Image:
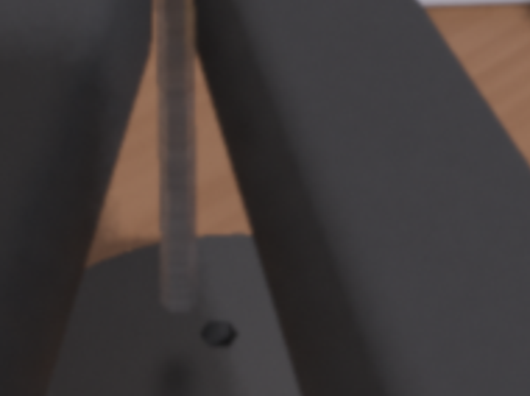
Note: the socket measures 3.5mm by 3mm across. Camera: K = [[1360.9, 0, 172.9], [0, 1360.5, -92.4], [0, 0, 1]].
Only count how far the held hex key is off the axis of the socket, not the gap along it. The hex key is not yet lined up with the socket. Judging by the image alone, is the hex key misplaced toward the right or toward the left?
Toward the left

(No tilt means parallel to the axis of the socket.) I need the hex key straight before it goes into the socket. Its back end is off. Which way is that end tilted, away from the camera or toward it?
Away from the camera.

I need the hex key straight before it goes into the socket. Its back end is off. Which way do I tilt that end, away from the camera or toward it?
Toward the camera.

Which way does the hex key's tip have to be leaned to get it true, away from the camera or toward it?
Away

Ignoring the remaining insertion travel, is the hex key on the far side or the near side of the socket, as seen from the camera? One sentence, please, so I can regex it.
It is on the near side.

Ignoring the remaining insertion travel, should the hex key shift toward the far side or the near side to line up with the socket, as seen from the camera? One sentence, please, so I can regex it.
It should shift toward the far side.
